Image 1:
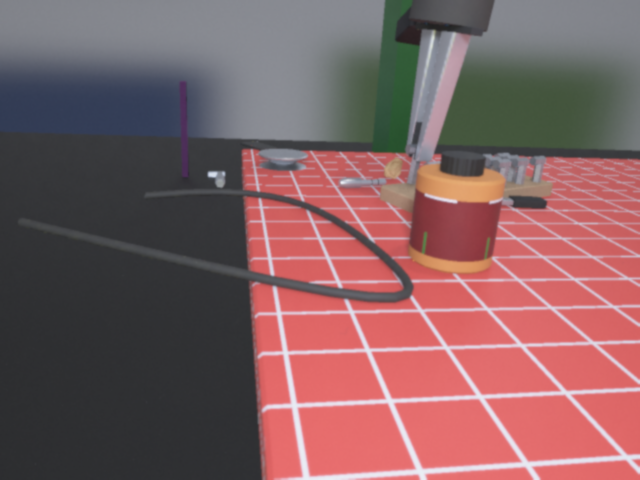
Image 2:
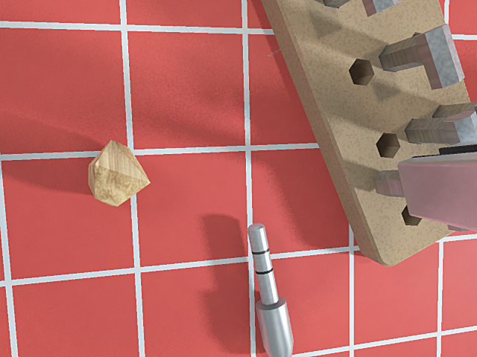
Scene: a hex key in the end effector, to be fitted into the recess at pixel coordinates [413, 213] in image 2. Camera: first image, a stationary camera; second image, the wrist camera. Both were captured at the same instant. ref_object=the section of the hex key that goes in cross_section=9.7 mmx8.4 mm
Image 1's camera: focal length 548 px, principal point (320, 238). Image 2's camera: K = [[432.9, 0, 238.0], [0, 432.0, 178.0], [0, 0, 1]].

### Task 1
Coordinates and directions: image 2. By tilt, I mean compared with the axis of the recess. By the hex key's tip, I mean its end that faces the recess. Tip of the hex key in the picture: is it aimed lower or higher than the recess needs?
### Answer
lower
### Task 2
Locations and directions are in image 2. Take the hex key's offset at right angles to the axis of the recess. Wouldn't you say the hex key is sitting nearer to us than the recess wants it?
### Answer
Yes
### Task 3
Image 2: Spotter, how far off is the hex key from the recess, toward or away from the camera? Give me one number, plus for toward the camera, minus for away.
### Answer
+16 mm
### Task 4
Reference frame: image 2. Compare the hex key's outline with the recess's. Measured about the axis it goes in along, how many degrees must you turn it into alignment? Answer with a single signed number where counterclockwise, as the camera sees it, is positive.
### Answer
+9 degrees
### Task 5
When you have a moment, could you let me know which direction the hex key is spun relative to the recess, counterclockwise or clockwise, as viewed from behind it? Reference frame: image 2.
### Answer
Clockwise
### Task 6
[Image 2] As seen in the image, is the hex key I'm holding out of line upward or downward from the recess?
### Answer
upward
